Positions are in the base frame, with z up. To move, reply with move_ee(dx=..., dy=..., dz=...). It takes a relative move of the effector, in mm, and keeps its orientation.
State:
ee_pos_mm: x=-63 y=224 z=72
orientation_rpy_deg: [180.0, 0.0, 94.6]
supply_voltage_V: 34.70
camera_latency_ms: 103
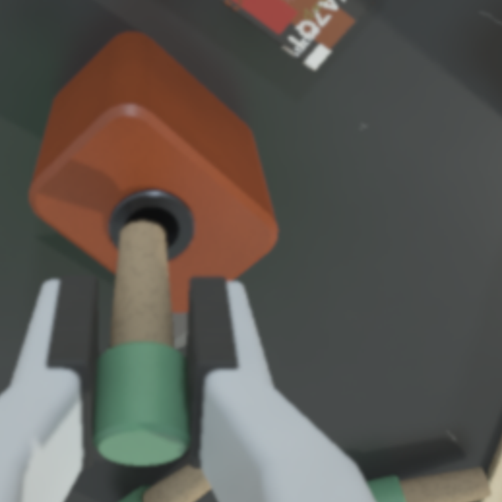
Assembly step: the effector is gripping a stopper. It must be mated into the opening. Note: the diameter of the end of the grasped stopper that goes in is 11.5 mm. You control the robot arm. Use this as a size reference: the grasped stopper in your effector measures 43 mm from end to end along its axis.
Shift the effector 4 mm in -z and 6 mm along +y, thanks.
move_ee(dx=0, dy=6, dz=-4)
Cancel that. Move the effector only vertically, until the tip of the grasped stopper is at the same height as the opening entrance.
move_ee(dx=0, dy=0, dz=-6)
